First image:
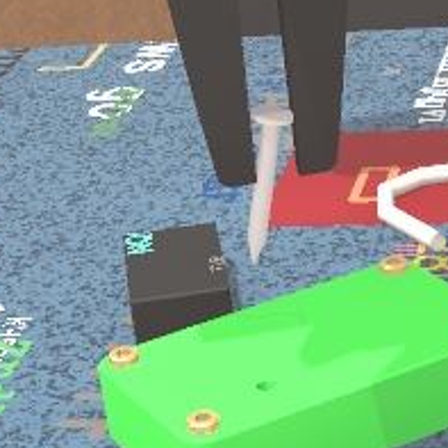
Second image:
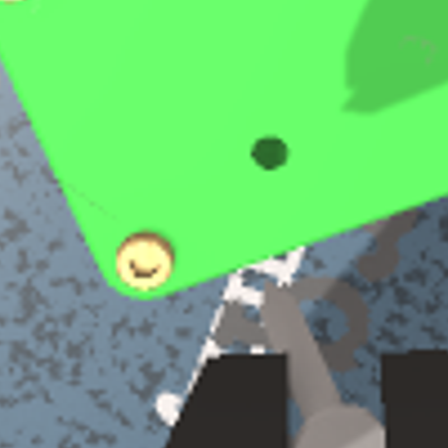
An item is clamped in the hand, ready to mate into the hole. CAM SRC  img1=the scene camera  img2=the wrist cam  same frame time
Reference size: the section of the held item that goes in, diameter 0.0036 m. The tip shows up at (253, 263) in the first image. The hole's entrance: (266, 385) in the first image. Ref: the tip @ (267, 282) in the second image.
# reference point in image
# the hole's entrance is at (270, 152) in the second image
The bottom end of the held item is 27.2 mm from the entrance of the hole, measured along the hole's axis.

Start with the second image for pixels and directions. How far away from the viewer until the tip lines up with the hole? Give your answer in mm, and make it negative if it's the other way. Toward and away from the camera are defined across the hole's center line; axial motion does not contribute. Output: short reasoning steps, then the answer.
The second image: tip at (267, 282), hole at (270, 152)
The first image: tip at (253, 263), hole at (266, 385)
Let g be the gap along the axis, d the offset away from the second image's camera, and s the offset to the right in the second image
s ≈ 0.4 mm
In the second image it looks 12.4 mm out along the axis: 0.4 g + 0.92 d = 12.4
In the first image it looks 23.5 mm out along the axis: 0.89 g - 0.46 d + 0.01 s = 23.5
Solving: g = 27.2 mm, d = 1.6 mm
Answer: -1.6
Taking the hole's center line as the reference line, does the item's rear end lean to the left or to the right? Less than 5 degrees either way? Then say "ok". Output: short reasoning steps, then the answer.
Tip at (267, 282)
20 mm back along its center line: (313, 389)
If it were straight, that would be at (261, 389)
The difference has a component of 51.9 px to the right
At about 11.52 px/mm, that's 51.9 / 11.52 = 4.5 mm
Its rear end leans asin(4.5 / 20) = 13° that way, so its tip points to the left
Answer: Right
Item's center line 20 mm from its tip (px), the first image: (266, 165)
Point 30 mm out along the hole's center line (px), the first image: (249, 247)
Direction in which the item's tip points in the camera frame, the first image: [-0.10, 0.89, 0.45]
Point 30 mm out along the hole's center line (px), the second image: (263, 280)
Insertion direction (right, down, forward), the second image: [-0.01, -0.31, 0.95]
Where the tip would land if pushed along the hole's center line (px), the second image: (272, 166)
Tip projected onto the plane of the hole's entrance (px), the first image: (268, 389)
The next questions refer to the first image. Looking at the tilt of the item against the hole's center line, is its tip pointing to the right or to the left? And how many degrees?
Left, 13 degrees
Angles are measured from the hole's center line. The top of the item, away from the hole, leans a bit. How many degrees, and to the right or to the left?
13° to the right
